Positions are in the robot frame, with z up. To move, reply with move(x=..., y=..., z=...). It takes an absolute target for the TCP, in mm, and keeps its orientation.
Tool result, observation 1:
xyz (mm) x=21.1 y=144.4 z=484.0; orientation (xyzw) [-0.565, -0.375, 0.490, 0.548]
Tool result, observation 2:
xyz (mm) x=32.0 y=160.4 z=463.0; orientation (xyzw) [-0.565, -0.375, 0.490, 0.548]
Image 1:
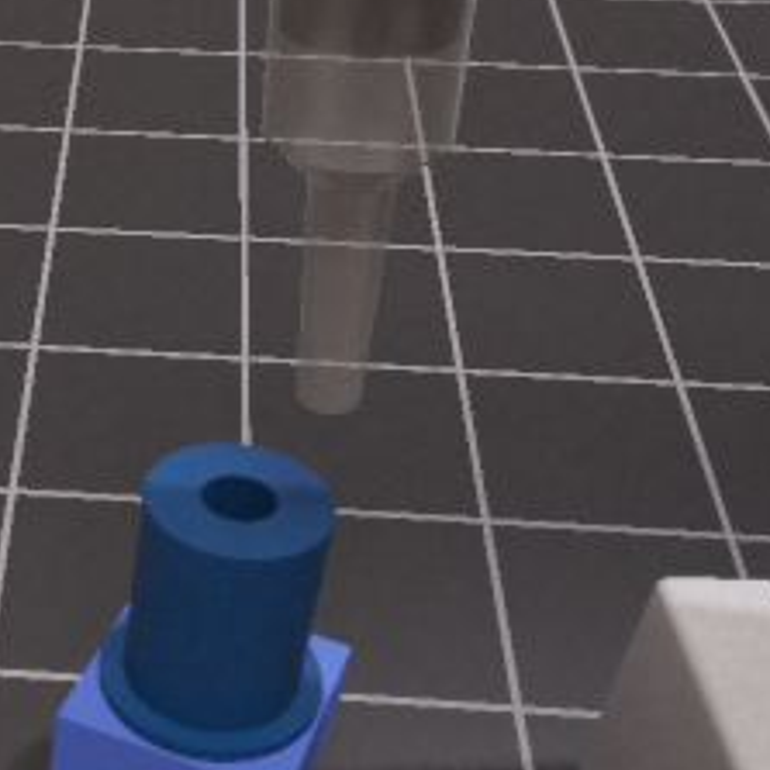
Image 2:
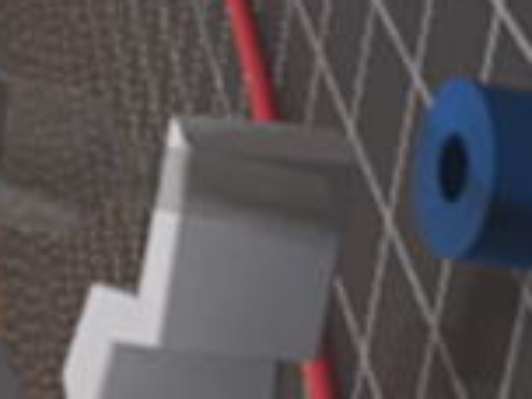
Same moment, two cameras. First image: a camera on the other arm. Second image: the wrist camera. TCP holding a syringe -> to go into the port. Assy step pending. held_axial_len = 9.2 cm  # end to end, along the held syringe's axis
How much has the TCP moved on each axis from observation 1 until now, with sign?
x=10.9 y=16.0 z=-21.0
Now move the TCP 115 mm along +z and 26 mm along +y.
move(x=32.0, y=186.4, z=578.0)
